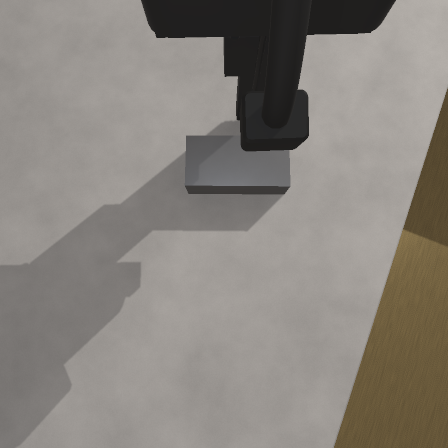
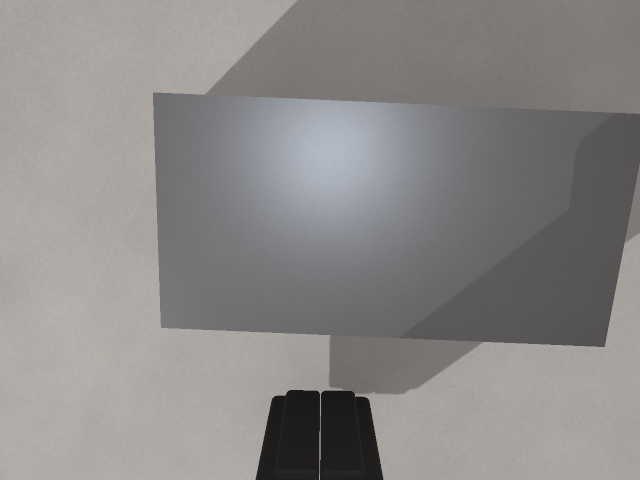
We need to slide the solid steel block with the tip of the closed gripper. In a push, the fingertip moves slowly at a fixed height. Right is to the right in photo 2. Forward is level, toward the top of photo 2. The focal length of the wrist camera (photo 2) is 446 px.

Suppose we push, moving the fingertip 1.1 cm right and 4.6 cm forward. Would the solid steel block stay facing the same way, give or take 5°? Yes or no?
Yes

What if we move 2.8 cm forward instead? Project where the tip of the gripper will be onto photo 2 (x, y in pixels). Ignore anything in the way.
(320, 316)
